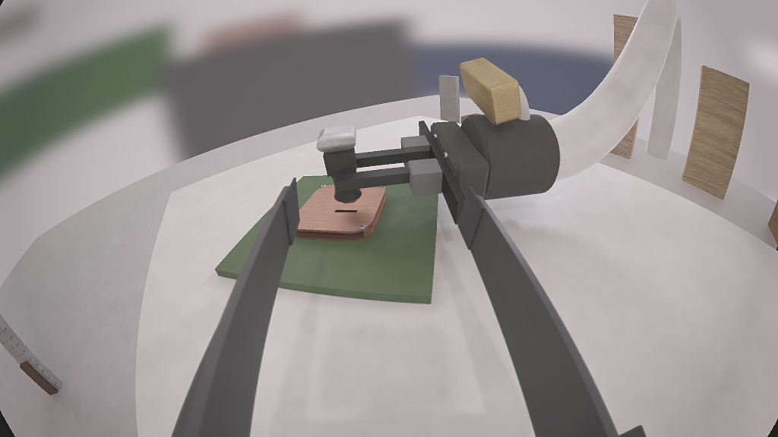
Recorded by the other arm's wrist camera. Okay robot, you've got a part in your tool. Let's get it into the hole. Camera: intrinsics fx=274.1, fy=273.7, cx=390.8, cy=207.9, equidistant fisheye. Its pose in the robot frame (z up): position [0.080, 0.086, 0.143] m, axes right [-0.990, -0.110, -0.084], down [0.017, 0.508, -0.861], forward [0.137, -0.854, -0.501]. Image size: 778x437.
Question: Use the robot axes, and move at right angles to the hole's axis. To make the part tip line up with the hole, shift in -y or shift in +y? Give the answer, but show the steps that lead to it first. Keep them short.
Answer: Move right ≈ -4.7 mm, along [-0.94, -0.33, 0.00]
Move away from the camera ≈ -2.7 mm, along [0.33, -0.94, 0.00]
y: -4.7 × -0.33 + -2.7 × -0.94 = 4.1 mm
So: +y

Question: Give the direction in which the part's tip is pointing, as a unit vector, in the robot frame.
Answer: [0.03, -0.17, -0.98]

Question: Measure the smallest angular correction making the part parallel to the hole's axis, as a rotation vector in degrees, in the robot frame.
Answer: [10, 2, 0]

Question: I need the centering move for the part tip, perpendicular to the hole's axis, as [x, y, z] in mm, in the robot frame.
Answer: [3.5, 4.2, 0.0]

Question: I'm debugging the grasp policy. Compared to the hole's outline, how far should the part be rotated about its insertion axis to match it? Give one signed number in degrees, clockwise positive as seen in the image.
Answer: 15°

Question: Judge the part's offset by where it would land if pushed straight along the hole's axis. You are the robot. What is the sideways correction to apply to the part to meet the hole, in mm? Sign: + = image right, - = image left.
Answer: -4.7 mm

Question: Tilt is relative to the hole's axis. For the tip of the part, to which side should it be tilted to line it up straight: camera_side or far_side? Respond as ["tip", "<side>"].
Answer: ["tip", "camera_side"]

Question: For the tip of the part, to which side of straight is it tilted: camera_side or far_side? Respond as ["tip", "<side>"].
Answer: ["tip", "far_side"]

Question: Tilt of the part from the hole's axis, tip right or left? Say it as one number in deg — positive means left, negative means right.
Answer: -1

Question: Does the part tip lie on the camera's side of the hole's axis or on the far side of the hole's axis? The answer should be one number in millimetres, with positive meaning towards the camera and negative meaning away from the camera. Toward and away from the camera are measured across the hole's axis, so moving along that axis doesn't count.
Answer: -2.7

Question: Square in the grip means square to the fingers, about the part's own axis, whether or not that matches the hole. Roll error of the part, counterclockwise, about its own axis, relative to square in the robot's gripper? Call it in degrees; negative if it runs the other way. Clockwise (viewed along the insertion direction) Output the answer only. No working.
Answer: 0

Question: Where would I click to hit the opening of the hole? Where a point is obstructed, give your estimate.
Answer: [345, 211]

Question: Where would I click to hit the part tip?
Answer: [349, 202]

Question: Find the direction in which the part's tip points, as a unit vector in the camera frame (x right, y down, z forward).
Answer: [0.07, 0.76, 0.64]

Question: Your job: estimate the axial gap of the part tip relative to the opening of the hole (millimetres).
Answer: 6.1 mm

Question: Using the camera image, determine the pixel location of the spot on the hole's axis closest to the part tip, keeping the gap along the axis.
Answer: [344, 205]

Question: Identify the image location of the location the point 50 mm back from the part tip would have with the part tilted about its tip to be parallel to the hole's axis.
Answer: [340, 149]

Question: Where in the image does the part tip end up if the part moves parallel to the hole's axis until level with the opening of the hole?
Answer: [350, 208]
